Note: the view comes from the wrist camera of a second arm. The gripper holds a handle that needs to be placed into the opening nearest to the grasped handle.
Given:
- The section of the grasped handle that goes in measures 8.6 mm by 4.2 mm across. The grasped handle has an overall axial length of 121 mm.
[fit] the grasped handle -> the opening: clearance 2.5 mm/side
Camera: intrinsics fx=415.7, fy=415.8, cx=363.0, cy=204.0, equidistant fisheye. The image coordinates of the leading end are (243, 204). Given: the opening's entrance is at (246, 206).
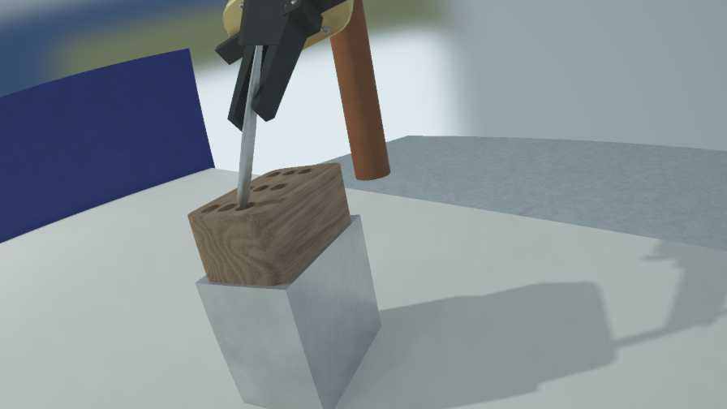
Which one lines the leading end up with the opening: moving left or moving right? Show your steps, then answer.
Leading end at (243, 204), opening at (246, 206)
Gap along the axis ≈ 1.1 mm
Pushed straight in, it lands at (243, 206)
Its miss has a component of 2.7 px left
Scale that way ≈ 1.92 px/mm
Offset = 2.7 / 1.92 = 1.4 mm
So: right

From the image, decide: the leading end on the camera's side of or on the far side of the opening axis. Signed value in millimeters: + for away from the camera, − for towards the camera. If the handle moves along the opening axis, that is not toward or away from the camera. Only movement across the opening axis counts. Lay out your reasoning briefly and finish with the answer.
Leading end at (243, 204), opening at (246, 206)
Gap along the axis ≈ 1.1 mm
Pushed straight in, it lands at (243, 206)
Its miss has a component of 0.5 px away from the camera
Scale that way ≈ 0.46 px/mm
Offset = 0.5 / 0.46 = 1.1 mm
So: +1.1

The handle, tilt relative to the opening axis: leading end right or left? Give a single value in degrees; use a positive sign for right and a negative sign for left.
-17

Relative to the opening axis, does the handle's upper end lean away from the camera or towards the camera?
towards
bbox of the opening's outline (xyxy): [235, 201, 257, 210]
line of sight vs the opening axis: 76°
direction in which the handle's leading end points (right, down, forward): [-0.18, 0.90, 0.40]
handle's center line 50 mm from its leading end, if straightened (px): (220, 109)
